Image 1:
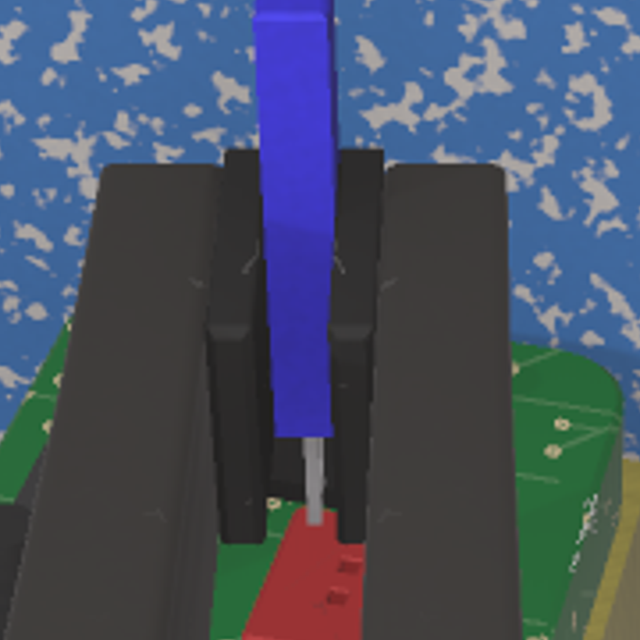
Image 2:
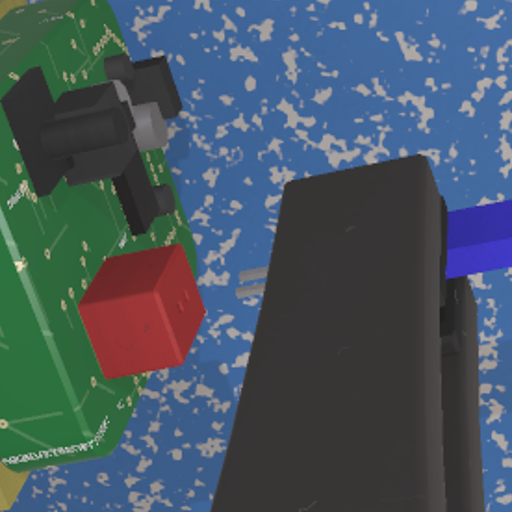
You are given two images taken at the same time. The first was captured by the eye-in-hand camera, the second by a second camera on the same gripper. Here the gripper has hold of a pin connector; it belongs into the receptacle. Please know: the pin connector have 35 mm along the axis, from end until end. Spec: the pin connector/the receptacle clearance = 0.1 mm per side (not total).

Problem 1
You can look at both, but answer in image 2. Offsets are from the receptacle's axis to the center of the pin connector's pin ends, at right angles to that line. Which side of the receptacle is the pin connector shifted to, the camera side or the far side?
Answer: The camera side, 1 mm.

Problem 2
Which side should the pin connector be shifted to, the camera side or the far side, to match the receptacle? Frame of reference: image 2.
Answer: The far side, 1 mm.

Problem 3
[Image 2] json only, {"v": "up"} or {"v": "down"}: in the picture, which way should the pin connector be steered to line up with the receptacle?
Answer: {"v": "down"}

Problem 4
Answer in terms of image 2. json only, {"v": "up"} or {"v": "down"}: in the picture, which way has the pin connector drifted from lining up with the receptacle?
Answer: {"v": "up"}

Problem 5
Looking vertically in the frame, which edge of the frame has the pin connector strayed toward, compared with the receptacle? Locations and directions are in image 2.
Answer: The top edge
